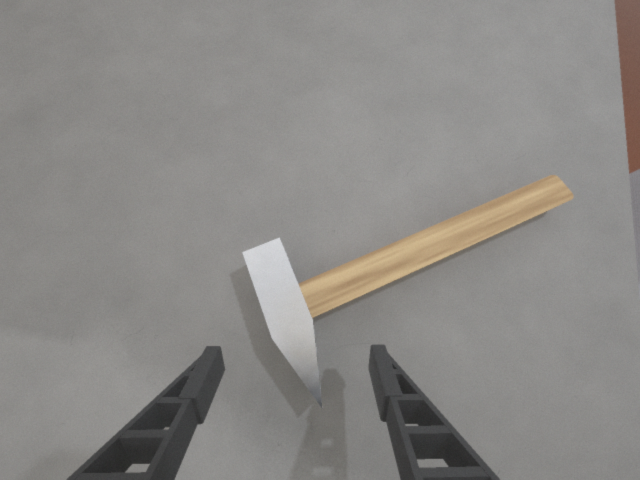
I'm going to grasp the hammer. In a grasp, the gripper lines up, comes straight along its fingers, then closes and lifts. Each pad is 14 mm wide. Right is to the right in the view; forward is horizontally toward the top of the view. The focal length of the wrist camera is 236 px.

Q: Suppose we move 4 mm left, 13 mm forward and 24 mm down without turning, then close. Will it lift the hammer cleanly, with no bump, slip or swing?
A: Yes
